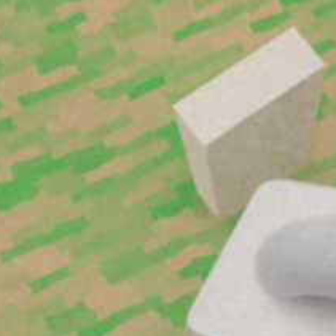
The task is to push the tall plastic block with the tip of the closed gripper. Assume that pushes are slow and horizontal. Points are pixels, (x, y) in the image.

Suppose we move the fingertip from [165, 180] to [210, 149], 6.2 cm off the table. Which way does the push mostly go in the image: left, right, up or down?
right

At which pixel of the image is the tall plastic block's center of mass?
[252, 137]

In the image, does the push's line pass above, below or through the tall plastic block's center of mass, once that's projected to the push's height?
Through it

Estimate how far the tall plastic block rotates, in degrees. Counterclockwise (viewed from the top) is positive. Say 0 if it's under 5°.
0
